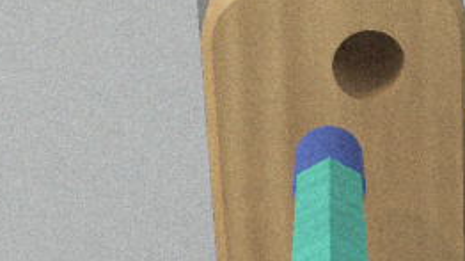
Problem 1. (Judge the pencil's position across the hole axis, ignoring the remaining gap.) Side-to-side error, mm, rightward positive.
-6 mm
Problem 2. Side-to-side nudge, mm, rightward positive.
6 mm
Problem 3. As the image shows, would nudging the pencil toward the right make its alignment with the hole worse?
No
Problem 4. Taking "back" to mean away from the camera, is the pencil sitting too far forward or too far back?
too far back
